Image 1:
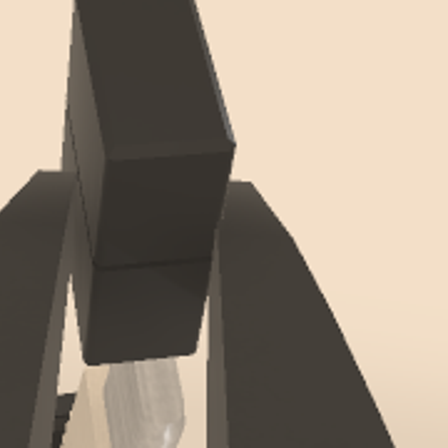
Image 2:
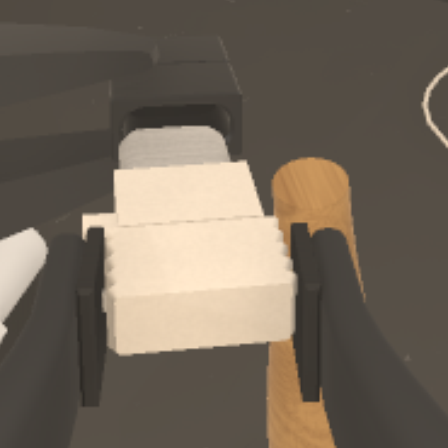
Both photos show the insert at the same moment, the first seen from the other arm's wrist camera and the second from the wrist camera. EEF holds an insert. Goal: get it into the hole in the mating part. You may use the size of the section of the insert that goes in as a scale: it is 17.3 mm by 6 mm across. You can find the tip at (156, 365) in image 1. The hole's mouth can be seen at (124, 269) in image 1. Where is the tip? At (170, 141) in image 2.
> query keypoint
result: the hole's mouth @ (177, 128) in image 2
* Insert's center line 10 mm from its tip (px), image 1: (140, 410)
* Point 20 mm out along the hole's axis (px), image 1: (111, 368)
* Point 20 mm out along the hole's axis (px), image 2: (186, 177)
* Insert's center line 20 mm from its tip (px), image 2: (183, 210)
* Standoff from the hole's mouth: 17 mm
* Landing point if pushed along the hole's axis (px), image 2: (164, 103)
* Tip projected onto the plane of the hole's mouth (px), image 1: (169, 282)

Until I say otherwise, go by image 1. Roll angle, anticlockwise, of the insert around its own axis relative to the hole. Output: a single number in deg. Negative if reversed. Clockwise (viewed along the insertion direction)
0.0

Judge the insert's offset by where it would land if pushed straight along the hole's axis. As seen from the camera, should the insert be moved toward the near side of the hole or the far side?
far

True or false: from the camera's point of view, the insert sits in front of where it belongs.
True

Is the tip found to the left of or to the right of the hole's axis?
Right

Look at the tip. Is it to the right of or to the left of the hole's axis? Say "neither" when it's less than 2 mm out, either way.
Right

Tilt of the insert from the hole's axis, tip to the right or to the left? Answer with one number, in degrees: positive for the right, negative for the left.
5.9

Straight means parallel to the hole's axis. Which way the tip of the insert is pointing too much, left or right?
It points too much to the right.

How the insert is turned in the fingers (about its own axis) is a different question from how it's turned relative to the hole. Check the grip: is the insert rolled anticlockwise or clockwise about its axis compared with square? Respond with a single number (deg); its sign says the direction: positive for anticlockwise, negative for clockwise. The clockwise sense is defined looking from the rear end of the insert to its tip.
-0.6
